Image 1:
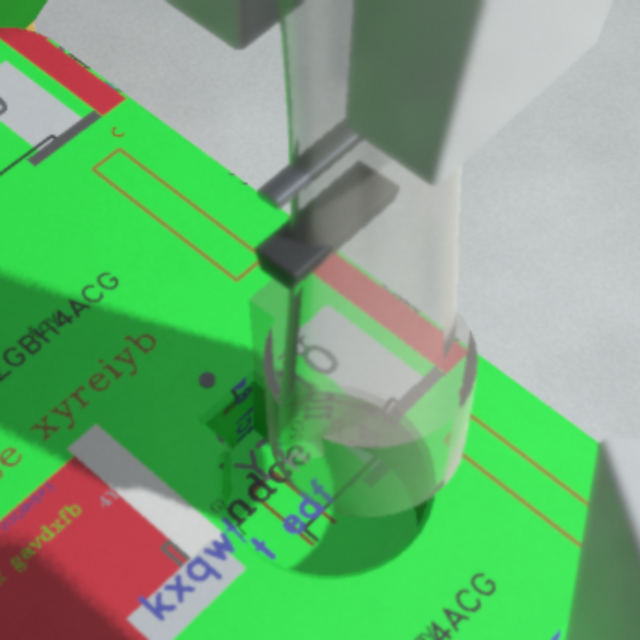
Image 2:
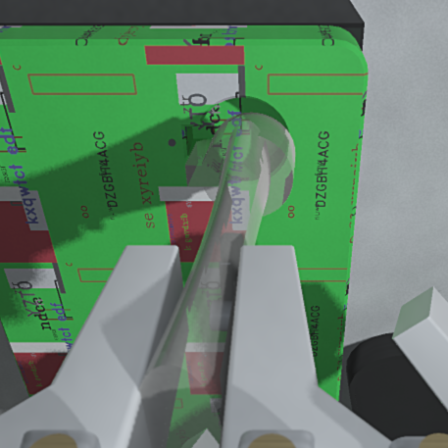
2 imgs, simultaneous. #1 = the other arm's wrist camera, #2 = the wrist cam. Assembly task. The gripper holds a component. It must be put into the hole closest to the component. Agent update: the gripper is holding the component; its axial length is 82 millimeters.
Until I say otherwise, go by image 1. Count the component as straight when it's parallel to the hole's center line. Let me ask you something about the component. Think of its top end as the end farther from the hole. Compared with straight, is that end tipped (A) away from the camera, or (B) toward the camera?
A

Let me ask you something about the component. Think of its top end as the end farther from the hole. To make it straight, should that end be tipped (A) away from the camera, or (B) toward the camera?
B

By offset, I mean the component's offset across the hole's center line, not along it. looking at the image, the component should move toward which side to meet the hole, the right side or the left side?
the left side

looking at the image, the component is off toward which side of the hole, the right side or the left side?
the right side

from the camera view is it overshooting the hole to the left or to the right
to the right

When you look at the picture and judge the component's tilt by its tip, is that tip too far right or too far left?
The tip is too far right.

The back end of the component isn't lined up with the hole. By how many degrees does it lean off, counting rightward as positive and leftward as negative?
-3°
